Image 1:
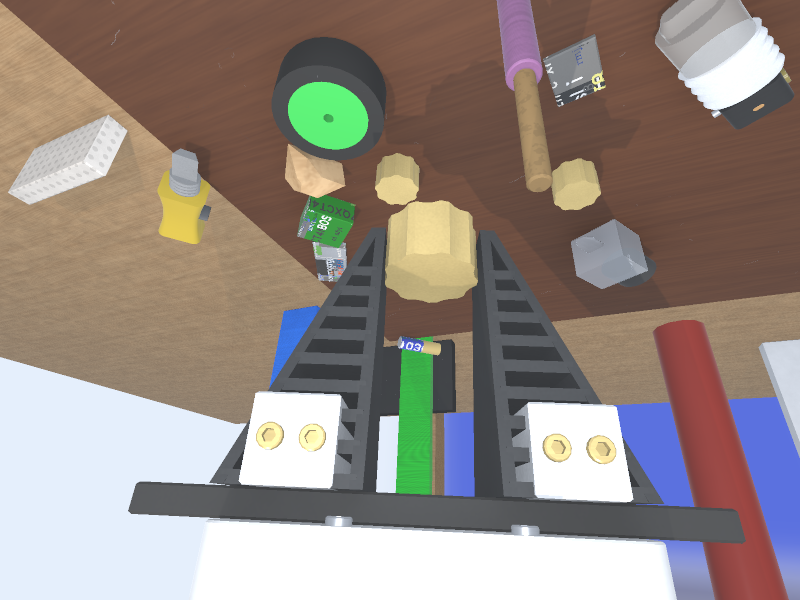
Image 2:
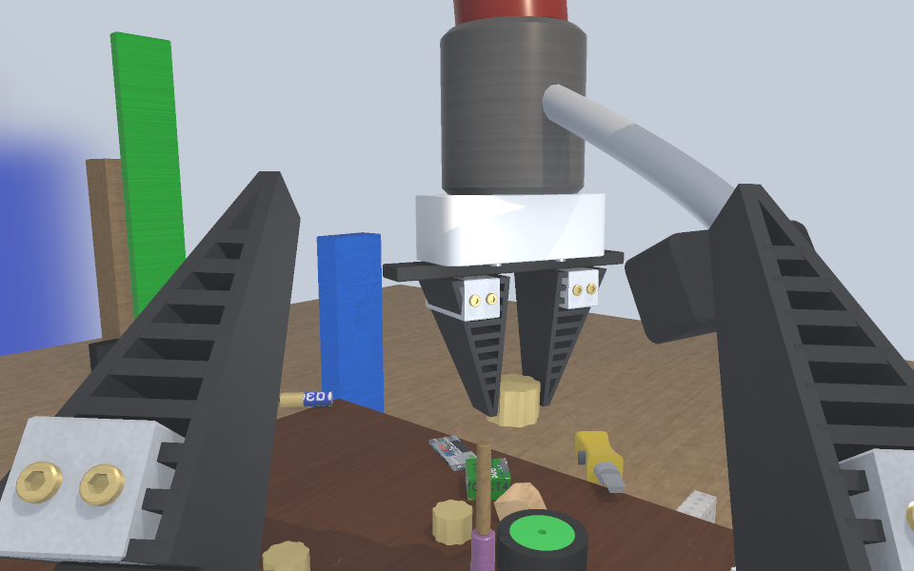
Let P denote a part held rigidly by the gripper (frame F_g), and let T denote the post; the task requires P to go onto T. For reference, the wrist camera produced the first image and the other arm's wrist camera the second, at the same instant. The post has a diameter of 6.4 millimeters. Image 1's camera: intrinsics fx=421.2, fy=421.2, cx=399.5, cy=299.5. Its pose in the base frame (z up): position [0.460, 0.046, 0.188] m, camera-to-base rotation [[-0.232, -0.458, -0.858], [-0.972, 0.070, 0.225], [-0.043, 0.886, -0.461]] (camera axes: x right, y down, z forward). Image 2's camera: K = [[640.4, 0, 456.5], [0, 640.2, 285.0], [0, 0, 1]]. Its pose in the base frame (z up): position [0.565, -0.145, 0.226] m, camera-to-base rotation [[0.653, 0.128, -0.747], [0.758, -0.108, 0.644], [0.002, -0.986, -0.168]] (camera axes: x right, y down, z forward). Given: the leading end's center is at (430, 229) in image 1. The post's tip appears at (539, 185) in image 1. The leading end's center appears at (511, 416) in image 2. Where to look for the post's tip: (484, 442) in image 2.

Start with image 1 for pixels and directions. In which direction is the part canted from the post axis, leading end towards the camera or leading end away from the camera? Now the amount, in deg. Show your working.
Leading end at (430, 229)
10 mm back along its center line: (430, 258)
If it were straight, that would be at (430, 258)
The difference has a component of 0.6 px towards the camera
At about 2.02 px/mm, that's 0.6 / 2.02 = 0.3 mm
Its rear end leans asin(0.3 / 10) = 2° that way, so its leading end points away from the camera
So: 2° away

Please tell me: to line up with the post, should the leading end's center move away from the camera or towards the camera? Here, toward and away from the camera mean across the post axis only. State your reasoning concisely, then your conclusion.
Image 1: leading end at (430, 229), post at (539, 185)
Image 2: leading end at (511, 416), post at (484, 442)
Let g be the gap along the axis, d the offset away from image 1's camera, and s the offset to the right in image 1
s ≈ -29.3 mm
In image 1 it looks 5.8 mm out along the axis: 0.75 g + 0.65 d + 0.11 s = 5.8
In image 2 it looks 13.0 mm across the axis (right is positive): -0.67 d - 0.75 s = 13.0
Solving: g = 0.4 mm, d = 13.4 mm
So: Towards

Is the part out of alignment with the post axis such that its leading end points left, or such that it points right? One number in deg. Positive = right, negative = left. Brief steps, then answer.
Leading end at (430, 229)
10 mm back along its center line: (430, 258)
If it were straight, that would be at (430, 258)
The difference has a component of 0.2 px right
At about 3.57 px/mm, that's 0.2 / 3.57 = 0.1 mm
Its rear end leans asin(0.1 / 10) = 1° that way, so its leading end points left
So: -1
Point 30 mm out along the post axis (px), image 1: (555, 290)
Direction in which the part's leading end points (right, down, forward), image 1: [0.04, -0.87, 0.49]
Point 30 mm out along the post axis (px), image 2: (484, 375)
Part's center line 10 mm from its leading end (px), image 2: (512, 397)
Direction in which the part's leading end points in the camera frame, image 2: [-0.02, 0.98, 0.19]
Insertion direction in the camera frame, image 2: [0.00, 0.99, 0.17]
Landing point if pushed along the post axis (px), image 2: (511, 418)
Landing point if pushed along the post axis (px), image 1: (430, 228)

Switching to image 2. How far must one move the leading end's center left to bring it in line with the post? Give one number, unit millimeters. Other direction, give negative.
12.3

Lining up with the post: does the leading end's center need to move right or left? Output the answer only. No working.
Left
